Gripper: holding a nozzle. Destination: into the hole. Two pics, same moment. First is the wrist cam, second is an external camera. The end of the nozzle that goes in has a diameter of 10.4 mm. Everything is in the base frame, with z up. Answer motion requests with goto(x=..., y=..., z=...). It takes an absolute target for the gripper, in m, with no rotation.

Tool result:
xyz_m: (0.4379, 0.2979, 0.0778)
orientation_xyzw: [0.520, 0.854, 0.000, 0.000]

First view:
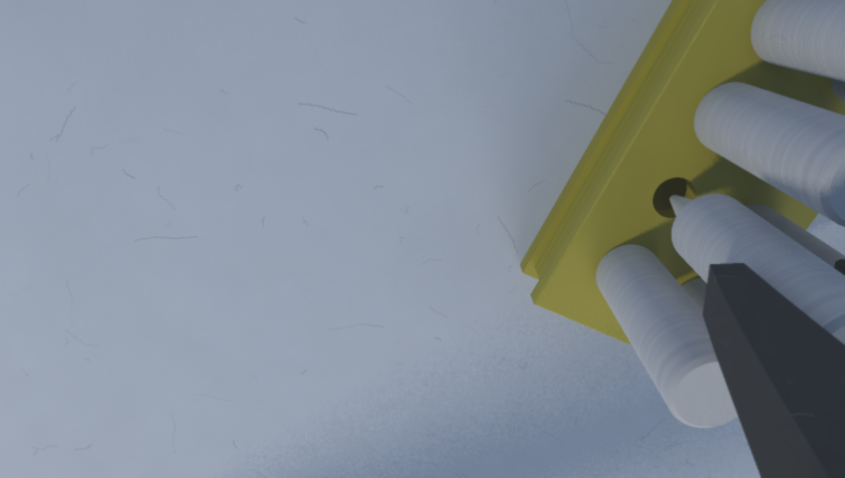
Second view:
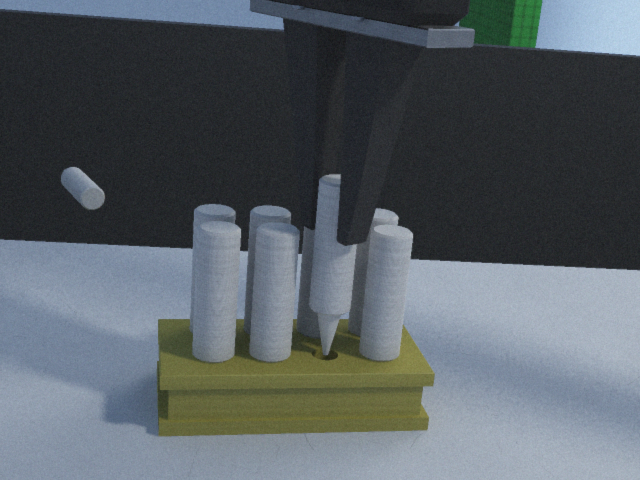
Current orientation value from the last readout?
[0.520, 0.854, 0.000, 0.000]
